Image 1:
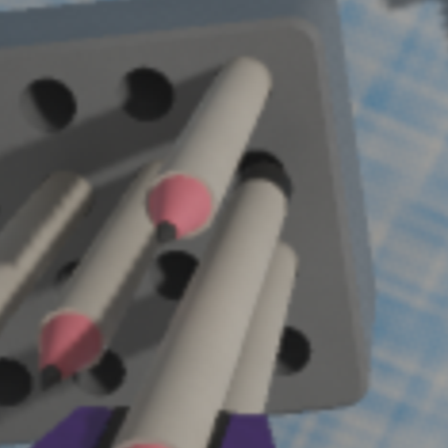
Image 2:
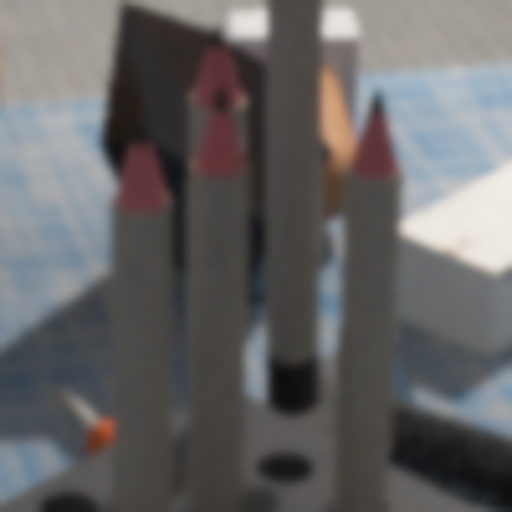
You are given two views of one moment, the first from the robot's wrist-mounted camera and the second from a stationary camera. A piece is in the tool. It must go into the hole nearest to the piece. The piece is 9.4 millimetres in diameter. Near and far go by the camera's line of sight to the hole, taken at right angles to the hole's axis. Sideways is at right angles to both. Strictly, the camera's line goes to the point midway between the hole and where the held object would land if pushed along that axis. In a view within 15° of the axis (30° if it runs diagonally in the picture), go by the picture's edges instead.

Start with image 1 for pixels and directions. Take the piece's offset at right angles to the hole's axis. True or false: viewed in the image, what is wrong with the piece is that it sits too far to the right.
True
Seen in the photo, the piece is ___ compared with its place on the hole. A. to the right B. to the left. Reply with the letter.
A
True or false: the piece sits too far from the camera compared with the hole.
False
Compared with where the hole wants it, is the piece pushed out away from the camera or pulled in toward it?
Pulled in
